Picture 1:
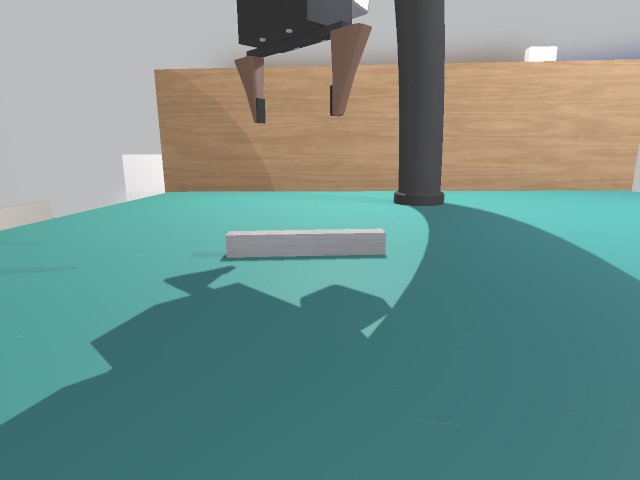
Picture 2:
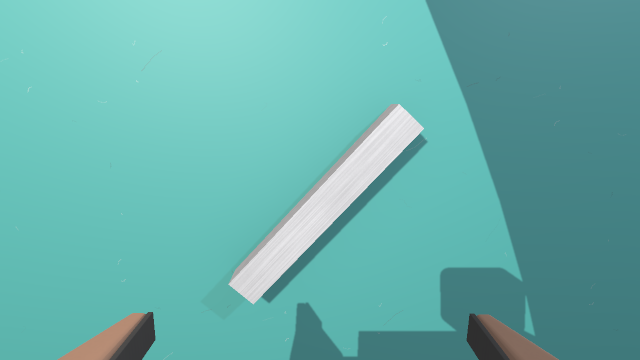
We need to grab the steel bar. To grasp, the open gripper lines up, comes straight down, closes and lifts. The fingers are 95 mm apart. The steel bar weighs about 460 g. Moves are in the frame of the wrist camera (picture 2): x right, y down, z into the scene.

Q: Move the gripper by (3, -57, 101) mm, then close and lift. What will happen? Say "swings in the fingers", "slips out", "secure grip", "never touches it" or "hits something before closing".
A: swings in the fingers
